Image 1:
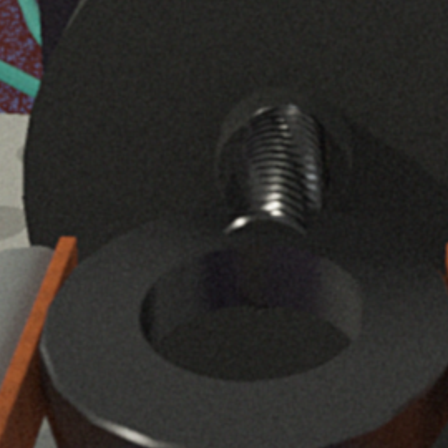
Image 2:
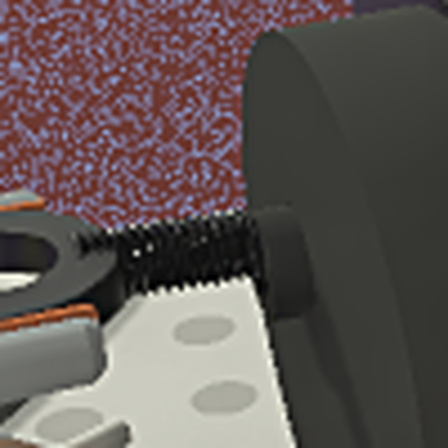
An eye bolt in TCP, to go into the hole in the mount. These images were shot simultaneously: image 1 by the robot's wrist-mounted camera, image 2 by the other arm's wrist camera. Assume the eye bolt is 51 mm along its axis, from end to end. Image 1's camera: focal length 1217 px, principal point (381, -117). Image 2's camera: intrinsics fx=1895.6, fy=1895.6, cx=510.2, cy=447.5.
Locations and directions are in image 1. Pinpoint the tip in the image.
(284, 143)
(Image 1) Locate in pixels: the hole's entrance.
(282, 171)
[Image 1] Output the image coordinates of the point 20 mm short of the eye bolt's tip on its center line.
(268, 244)
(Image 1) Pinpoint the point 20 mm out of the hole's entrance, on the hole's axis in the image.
(269, 285)
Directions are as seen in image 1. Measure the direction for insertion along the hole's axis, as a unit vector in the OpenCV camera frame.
[-0.02, -0.31, 0.95]
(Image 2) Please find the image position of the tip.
(250, 243)
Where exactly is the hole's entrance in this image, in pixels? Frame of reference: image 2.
(257, 268)
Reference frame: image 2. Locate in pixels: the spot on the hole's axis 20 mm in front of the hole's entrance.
(109, 298)
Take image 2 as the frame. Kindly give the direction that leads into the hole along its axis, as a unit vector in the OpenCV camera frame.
[0.93, -0.23, 0.29]
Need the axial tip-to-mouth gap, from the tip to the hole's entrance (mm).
0.6
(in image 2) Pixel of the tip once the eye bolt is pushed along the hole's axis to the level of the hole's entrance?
(255, 242)
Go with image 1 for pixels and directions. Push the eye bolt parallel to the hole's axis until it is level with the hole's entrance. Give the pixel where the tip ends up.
(284, 140)
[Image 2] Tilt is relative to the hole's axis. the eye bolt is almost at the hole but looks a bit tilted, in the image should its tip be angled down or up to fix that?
its tip should be angled up.
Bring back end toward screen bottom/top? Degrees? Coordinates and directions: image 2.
Toward screen bottom, 3°
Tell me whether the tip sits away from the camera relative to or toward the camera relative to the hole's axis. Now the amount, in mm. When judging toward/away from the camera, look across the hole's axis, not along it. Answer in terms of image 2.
1.9 mm toward
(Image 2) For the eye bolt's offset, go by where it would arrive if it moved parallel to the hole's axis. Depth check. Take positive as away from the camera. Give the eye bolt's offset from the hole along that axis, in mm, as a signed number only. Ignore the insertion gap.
-1.9
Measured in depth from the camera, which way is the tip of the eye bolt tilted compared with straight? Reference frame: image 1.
Away from the camera
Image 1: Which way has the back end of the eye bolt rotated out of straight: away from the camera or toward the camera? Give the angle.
Toward the camera, 3°
